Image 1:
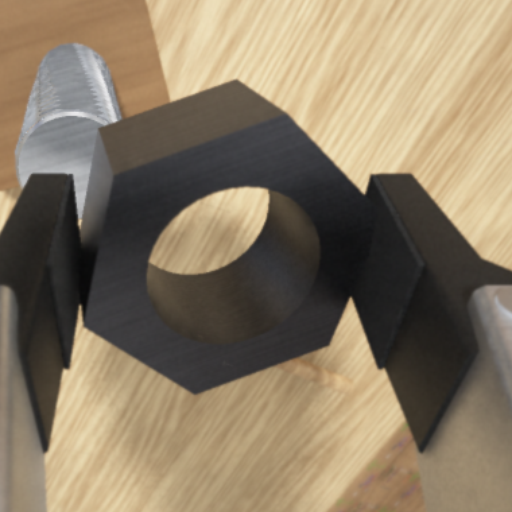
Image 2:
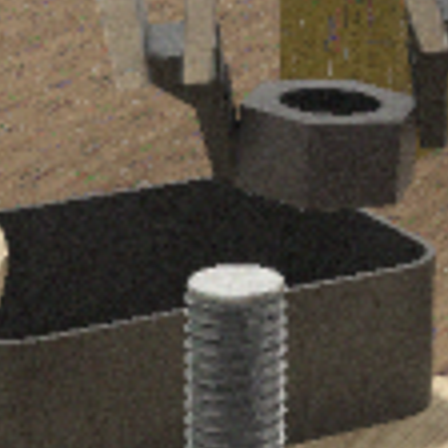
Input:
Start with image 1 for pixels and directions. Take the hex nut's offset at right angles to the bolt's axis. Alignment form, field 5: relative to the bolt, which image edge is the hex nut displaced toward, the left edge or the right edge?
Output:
Right edge
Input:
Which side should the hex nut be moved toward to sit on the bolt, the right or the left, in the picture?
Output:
left
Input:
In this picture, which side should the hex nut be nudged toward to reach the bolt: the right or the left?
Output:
It should be nudged toward the left.
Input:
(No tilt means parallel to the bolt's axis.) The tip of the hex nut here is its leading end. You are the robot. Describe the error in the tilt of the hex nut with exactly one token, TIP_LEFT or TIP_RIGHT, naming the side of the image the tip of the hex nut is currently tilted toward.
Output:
TIP_LEFT
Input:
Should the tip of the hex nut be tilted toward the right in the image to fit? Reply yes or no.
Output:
yes
